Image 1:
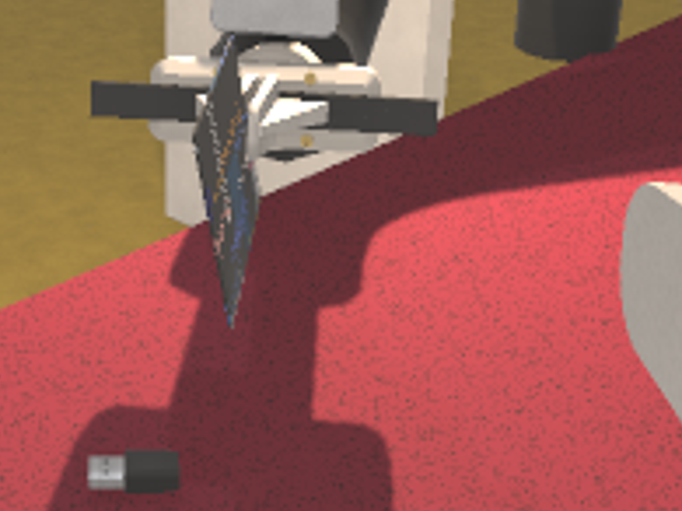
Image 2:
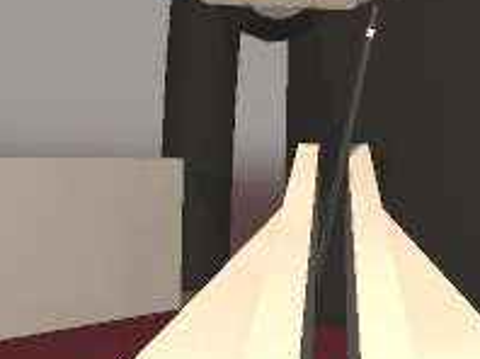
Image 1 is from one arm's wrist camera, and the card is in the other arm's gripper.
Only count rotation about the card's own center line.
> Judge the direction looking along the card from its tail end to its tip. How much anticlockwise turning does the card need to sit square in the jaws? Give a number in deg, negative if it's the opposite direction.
11

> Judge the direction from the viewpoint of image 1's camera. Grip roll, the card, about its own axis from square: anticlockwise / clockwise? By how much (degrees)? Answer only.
Anticlockwise, 11°
